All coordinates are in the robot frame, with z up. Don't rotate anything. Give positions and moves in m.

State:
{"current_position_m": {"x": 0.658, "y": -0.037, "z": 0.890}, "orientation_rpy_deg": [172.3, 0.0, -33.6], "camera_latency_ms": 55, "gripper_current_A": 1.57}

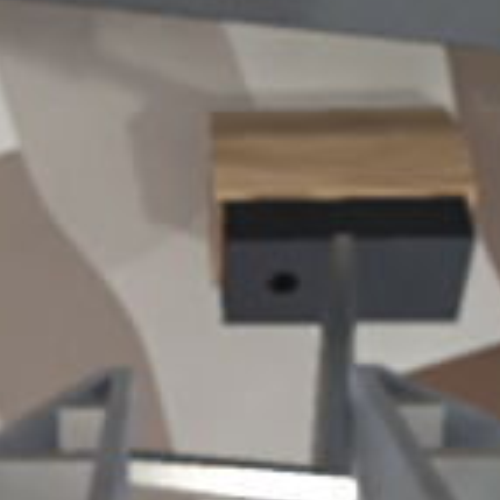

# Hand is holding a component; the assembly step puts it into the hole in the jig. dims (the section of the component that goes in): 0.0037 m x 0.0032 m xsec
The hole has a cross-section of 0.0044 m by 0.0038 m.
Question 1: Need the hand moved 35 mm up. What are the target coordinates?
{"x": 0.658, "y": -0.037, "z": 0.925}
